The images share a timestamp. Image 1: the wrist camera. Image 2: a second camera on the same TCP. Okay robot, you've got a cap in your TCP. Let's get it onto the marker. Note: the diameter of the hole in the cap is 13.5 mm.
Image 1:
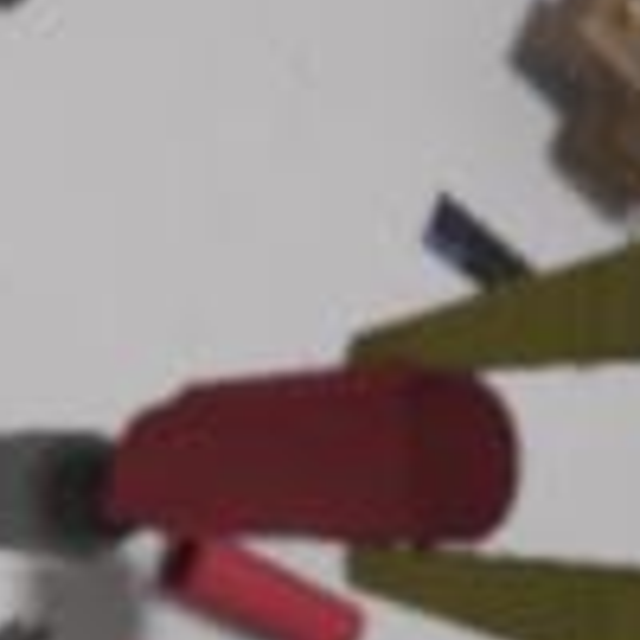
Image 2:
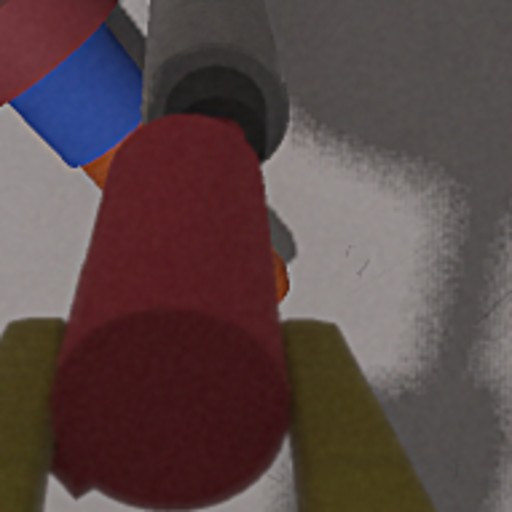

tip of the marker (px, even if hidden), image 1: (145, 498)
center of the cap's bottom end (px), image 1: (168, 469)
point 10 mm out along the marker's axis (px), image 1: (184, 500)
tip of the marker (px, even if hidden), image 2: (219, 163)
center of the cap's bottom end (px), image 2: (185, 189)
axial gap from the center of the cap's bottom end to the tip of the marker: 6.6 mm
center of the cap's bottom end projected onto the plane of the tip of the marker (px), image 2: (184, 166)
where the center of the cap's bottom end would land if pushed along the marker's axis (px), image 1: (143, 468)
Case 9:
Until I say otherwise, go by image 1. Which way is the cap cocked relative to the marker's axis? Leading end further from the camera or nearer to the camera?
nearer
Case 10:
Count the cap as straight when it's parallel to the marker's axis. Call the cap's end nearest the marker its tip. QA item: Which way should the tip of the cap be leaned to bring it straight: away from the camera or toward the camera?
The tip should be leaned 4° away from the camera.
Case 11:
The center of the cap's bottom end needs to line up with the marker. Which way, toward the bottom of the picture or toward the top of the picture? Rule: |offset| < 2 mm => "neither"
down
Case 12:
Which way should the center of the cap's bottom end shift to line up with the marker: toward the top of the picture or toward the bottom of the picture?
down
